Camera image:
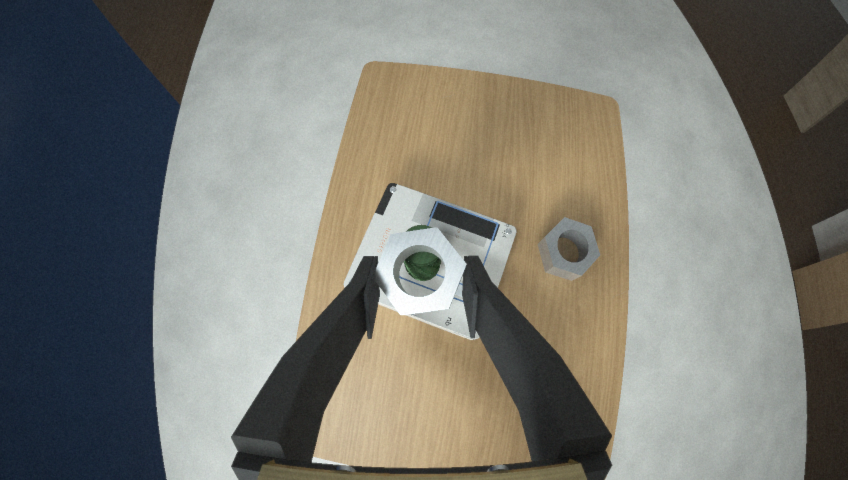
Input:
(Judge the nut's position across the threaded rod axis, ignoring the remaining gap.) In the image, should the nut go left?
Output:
Yes
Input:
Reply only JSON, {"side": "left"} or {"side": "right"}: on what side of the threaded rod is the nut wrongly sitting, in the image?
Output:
{"side": "right"}
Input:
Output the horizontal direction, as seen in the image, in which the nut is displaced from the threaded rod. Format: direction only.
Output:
right
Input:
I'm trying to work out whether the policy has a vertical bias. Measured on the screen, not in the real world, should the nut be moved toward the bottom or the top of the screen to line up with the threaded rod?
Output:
Top
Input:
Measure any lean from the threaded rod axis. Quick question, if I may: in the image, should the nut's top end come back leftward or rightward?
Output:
It should come back 4° rightward.
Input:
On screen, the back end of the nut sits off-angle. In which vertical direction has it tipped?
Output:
Down
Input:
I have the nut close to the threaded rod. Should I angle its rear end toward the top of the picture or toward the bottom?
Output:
Top
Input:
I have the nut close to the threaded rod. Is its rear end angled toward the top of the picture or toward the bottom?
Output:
Bottom
